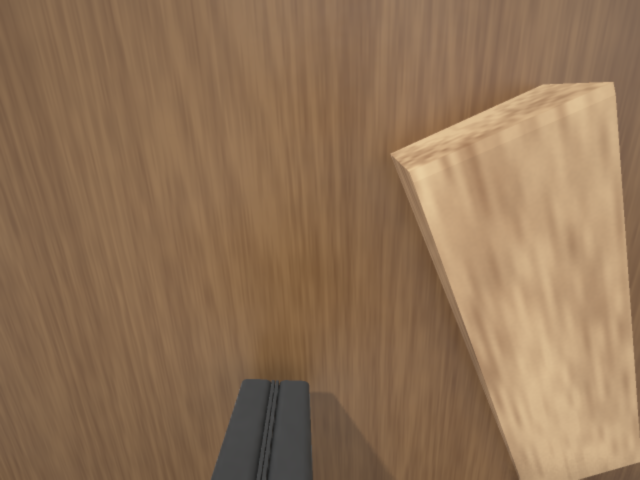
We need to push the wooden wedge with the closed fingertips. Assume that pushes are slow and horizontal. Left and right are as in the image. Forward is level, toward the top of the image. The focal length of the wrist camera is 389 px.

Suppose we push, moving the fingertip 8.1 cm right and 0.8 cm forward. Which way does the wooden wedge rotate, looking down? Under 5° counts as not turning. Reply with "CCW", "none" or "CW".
CCW

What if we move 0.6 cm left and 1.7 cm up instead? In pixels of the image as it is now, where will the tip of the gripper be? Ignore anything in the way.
[237, 459]
